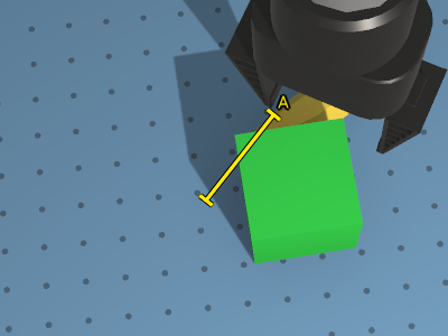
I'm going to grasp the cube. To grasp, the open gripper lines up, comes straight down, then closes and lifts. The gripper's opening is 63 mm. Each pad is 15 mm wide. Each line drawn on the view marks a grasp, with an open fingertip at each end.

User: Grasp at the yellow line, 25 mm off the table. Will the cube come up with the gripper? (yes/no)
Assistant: no
